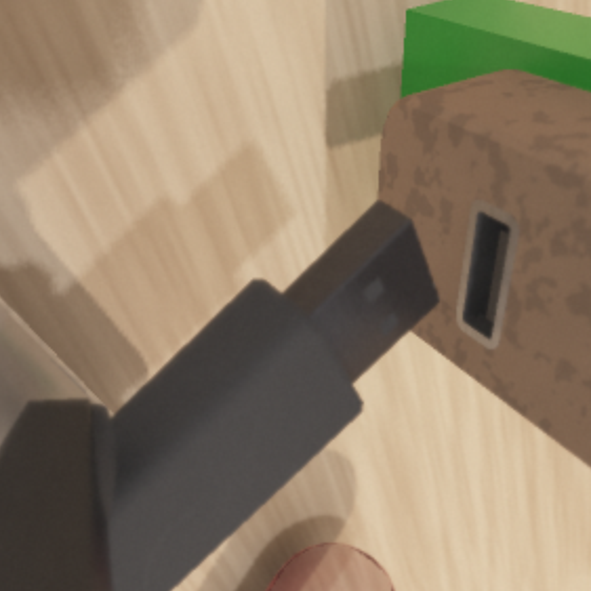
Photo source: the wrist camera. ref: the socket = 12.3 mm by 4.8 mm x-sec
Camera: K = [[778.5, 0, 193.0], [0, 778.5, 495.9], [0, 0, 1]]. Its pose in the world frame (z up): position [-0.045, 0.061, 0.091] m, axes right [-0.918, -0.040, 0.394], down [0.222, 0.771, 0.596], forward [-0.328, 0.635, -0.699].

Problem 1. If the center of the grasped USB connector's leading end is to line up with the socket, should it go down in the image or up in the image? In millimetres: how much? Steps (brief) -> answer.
Tip at (411, 252), socket at (485, 277)
Gap along the axis ≈ 10.1 mm
Pushed straight in, it lands at (503, 222)
Its miss has a component of 46.3 px up in the image
Scale that way ≈ 10.47 px/mm
Offset = 46.3 / 10.47 = 4.4 mm
Answer: 4.4 mm down

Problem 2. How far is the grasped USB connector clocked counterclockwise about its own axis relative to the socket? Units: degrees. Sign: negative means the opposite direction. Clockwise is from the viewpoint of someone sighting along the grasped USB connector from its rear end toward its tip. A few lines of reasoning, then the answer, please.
Across its tip, its midline runs from (395, 241) to (428, 263)
Matched to the socket, that would run from (396, 243) to (428, 260)
So it's rolled about 8° clockwise
Answer: -8

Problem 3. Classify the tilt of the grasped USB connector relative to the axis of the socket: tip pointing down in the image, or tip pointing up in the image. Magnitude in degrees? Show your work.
Tip at (411, 252)
30 mm back along its center line: (174, 478)
If it were straight, that would be at (102, 351)
The difference has a component of 147.6 px down in the image
At about 11.35 px/mm, that's 147.6 / 11.35 = 13.0 mm
Its rear end leans asin(13.0 / 30) = 26° that way, so its tip points up in the image
Answer: 26° up

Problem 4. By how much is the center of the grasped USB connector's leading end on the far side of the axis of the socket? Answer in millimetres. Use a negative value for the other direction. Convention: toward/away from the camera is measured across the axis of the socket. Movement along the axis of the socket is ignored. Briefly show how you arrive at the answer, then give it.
Tip at (411, 252), socket at (485, 277)
Gap along the axis ≈ 10.1 mm
Pushed straight in, it lands at (503, 222)
Its miss has a component of 30.7 px closer to the camera
Scale that way ≈ 6.9 px/mm
Offset = 30.7 / 6.9 = 4.4 mm
Answer: -4.4

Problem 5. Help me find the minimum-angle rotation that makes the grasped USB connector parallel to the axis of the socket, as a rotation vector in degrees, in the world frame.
[-1, 4, -29]

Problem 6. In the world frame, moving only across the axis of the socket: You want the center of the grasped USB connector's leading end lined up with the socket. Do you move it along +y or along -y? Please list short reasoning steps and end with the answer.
Move down in the image ≈ 4.4 mm, along [-0.13, 0.82, 0.56]
Move farther from the camera ≈ 4.4 mm, along [-0.09, 0.55, -0.83]
y: 4.4 × 0.82 + 4.4 × 0.55 = 6.0 mm
Answer: +y

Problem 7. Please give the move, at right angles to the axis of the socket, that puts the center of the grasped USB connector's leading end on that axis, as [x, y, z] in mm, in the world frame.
[-1.0, 6.1, -1.2]

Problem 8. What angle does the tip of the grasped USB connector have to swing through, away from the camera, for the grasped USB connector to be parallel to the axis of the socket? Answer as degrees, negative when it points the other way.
14

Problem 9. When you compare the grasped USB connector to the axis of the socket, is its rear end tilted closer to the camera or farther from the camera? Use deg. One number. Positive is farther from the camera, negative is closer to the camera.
14
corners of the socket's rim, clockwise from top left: (478, 209), (511, 226), (491, 340), (462, 320)
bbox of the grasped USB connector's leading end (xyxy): [377, 196, 442, 302]
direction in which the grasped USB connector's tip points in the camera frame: [0.72, -0.69, -0.08]
